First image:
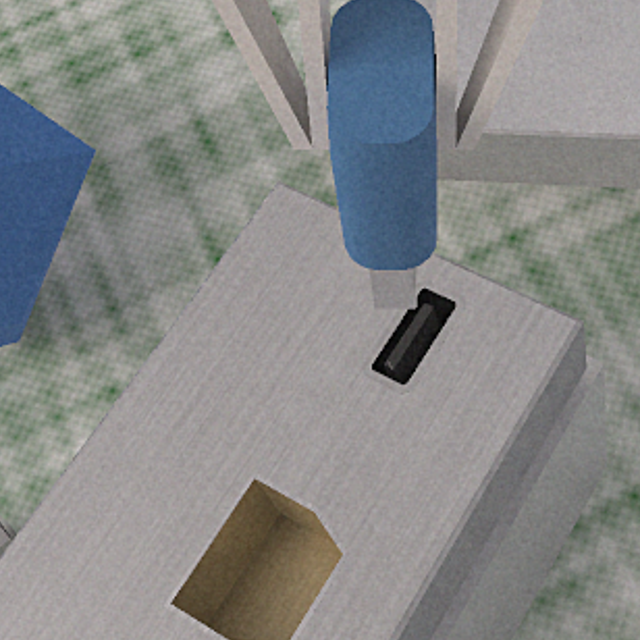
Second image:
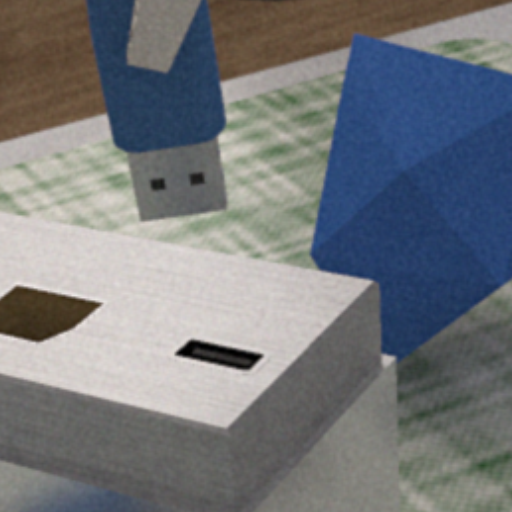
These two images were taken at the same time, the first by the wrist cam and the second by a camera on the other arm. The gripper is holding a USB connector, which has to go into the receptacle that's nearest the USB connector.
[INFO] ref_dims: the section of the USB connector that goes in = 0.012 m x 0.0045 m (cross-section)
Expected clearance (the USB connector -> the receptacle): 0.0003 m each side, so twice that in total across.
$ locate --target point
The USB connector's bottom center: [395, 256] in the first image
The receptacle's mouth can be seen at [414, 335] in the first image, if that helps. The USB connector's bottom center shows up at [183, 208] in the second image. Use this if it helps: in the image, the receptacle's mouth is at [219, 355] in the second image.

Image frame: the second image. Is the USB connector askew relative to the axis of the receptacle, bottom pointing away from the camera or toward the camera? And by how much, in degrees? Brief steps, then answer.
If it were straight, the USB connector would be seen about 64° from end-on
It's seen about 58° from end-on
Its upper end leans 64 - 58 = 6° toward the camera, so its bottom points away from the camera
=> Away, 6°
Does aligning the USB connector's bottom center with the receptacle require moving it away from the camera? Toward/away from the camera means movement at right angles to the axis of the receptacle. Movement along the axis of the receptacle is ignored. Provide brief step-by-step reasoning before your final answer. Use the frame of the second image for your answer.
The second image: bottom at [183, 208], receptacle at [219, 355]
The first image: bottom at [395, 256], receptacle at [414, 335]
Let g be the gap along the axis, d the offset away from the second image's camera, and s the offset to the right in the second image
s ≈ -3.0 mm
In the second image it looks 20.5 mm out along the axis: 0.86 g + 0.5 d = 20.5
In the first image it looks 0.7 mm across the axis (right is positive): -0.97 d + 0.25 s = 0.7
Solving: g = 24.7 mm, d = -1.5 mm
=> Yes
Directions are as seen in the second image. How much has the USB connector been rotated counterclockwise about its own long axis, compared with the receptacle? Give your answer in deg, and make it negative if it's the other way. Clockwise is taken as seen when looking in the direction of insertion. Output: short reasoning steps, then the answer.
Across its bottom, its midline runs from [140, 214] to [227, 201]
Matched to the receptacle, that would run from [146, 201] to [221, 214]
So it's rolled about 31° counterclockwise
=> 31
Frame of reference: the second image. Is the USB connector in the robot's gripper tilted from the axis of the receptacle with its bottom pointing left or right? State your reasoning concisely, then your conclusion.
Bottom at [183, 208]
20 mm back along its center line: [160, 78]
If it were straight, that would be at [170, 69]
The difference has a component of 10.9 px left
At about 7.71 px/mm, that's 10.9 / 7.71 = 1.4 mm
Its upper end leans asin(1.4 / 20) = 4° that way, so its bottom points right
=> Right
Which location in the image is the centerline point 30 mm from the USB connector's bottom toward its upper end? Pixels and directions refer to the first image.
[383, 98]
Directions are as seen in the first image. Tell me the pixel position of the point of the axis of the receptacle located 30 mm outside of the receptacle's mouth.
[372, 206]
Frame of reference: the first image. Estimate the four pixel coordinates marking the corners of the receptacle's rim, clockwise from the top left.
[423, 286], [458, 303], [405, 386], [369, 368]
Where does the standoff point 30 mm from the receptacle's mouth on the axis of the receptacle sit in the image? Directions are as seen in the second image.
[201, 164]
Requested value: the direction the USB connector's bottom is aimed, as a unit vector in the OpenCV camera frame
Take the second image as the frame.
[0.19, 0.73, 0.66]
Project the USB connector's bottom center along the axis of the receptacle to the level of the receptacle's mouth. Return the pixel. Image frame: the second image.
[199, 362]
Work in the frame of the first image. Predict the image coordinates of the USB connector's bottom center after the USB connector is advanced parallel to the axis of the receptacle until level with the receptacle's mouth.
[427, 356]
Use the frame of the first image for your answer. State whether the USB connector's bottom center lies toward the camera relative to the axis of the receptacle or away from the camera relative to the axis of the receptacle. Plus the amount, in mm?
Toward, 3.3 mm
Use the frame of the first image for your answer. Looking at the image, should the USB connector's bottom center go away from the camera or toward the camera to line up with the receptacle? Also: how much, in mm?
Away, 3.3 mm
